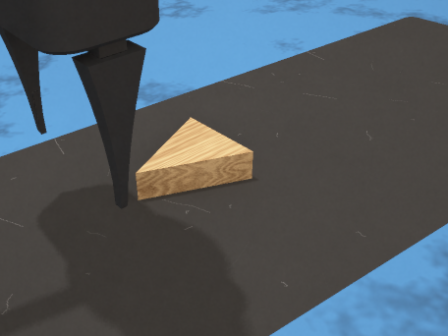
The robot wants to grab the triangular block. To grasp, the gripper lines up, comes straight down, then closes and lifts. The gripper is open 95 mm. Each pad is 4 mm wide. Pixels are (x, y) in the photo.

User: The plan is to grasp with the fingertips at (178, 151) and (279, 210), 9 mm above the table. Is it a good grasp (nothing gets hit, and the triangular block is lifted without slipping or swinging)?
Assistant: No.
